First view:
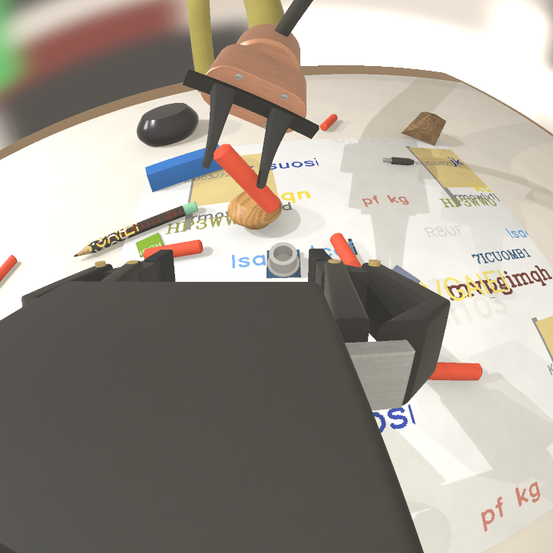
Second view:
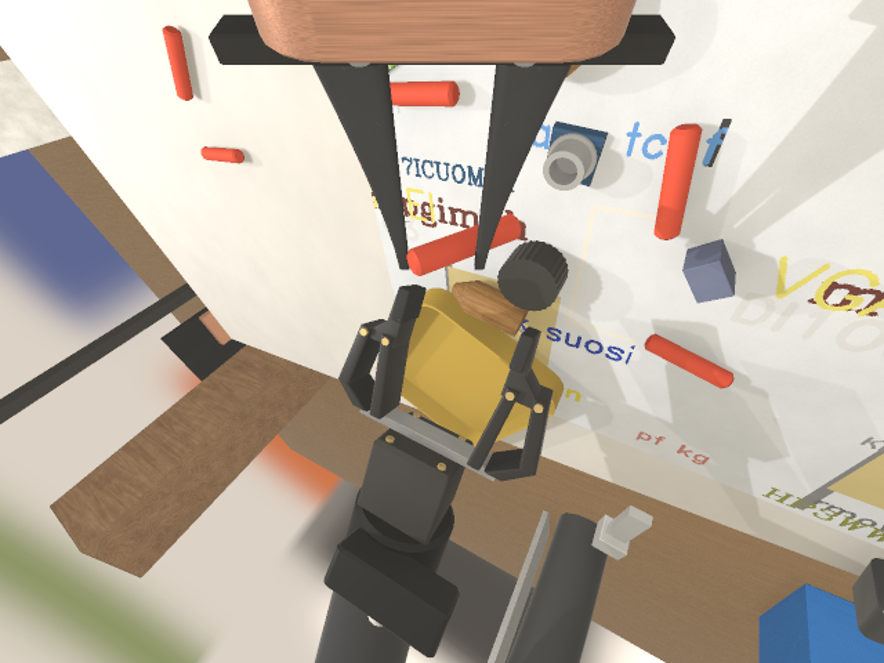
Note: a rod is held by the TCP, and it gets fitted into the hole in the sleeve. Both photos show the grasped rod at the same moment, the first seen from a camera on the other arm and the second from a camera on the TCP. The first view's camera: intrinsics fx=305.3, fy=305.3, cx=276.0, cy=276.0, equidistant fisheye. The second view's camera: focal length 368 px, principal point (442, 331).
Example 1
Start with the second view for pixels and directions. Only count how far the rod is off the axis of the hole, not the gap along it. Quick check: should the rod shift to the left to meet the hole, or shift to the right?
It should shift to the right.
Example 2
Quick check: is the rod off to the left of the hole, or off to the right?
It's off to the left.
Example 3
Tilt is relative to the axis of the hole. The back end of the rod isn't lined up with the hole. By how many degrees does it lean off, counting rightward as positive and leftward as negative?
-30.7°
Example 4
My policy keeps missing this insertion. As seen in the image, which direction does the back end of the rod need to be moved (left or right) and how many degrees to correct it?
Right, 30.7 degrees
